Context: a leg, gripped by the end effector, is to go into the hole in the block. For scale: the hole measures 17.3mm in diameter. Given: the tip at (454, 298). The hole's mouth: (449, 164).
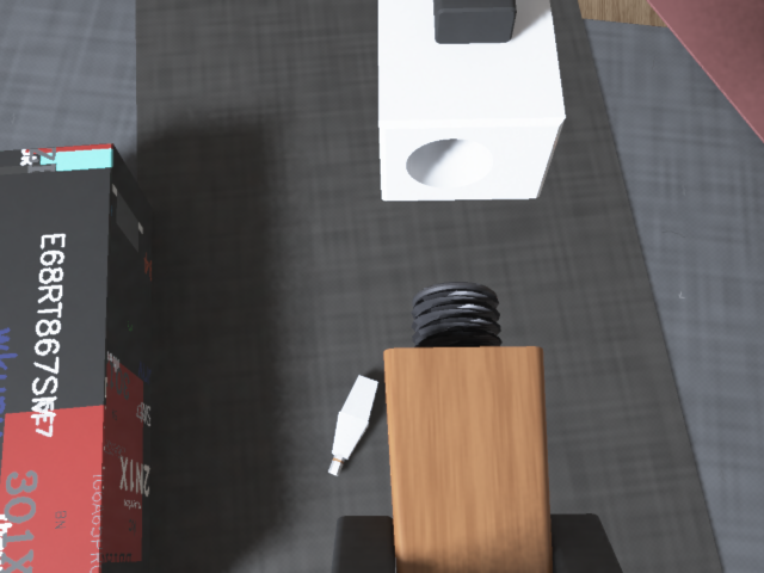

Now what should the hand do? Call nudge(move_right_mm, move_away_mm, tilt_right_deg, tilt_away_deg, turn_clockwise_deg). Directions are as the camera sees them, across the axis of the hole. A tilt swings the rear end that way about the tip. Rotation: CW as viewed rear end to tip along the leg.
nudge(0.3, 0.0, 0, 0, 0)
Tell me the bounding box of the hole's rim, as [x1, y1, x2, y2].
[406, 138, 493, 187]
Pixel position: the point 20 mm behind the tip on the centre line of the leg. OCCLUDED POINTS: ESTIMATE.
(460, 405)
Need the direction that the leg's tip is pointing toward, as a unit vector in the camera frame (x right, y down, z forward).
[-0.01, -0.91, 0.41]
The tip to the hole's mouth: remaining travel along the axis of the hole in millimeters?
29 mm
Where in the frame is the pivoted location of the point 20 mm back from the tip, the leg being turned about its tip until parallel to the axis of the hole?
(460, 405)
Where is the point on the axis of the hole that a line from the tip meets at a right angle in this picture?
(456, 298)
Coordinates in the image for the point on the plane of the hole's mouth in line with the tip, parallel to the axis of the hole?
(447, 164)
